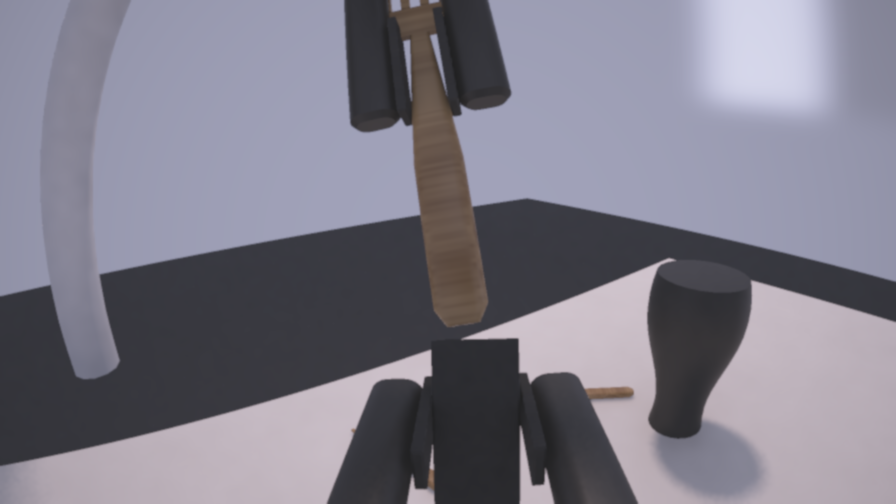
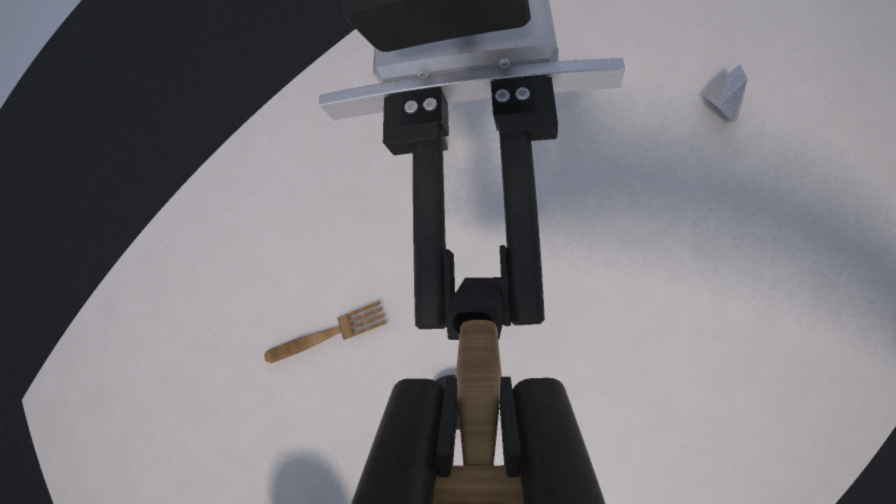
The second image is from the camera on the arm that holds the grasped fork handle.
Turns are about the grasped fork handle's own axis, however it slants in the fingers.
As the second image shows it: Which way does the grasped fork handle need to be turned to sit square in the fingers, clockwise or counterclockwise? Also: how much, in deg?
0°
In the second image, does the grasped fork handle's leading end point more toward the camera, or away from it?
away
